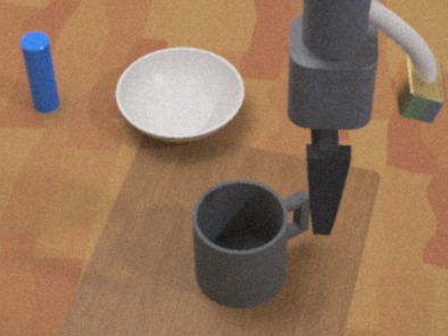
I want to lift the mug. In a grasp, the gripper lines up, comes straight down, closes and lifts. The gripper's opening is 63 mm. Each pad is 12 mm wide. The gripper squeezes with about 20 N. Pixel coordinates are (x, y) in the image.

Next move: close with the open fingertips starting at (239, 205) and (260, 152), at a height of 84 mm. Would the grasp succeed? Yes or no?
No
